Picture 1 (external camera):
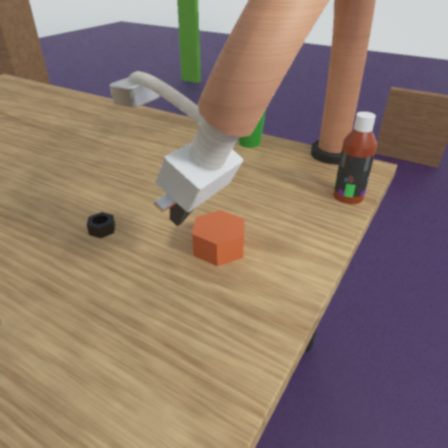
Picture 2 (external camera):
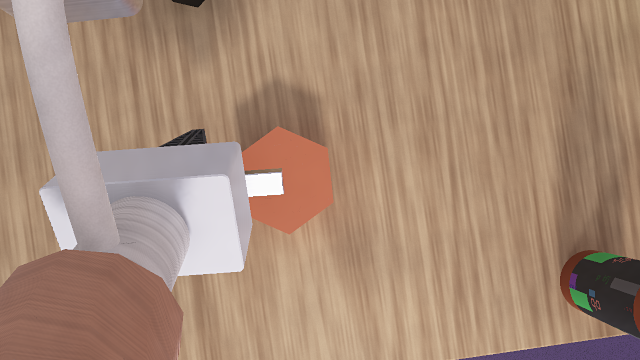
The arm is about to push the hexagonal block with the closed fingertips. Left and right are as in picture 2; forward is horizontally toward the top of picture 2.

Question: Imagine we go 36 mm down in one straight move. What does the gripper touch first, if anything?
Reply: Nothing
